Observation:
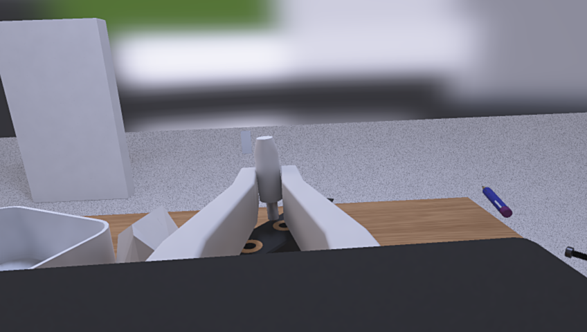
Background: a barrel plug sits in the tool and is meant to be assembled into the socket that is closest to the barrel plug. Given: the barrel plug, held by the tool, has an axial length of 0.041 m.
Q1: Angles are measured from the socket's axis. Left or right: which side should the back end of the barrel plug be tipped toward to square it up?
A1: Right
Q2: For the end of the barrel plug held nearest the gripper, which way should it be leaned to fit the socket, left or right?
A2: right
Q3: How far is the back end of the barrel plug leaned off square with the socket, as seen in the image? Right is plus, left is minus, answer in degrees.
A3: -3°
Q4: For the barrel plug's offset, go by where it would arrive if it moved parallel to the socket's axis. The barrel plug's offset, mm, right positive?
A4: -5 mm
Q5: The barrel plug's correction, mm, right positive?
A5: 5 mm
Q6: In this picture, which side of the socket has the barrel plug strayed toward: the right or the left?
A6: It has strayed toward the left.
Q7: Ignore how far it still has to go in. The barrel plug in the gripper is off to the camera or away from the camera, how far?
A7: Away from the camera, 4 mm.
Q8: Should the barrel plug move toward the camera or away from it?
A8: toward
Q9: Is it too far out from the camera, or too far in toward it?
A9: Too far out from the camera, 4 mm.
